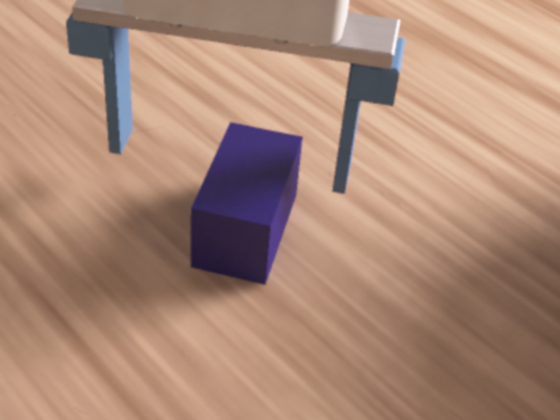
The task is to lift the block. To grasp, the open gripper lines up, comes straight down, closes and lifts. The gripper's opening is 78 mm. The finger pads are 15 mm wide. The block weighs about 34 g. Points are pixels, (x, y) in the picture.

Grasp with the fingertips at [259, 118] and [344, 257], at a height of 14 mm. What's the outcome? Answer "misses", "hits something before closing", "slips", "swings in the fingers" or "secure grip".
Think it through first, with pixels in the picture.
Way in: clear.
The fingers overlap it by 15 mm from their tips.
They meet a corner or a slope.
That's too steep for friction to hold.
Answer: slips
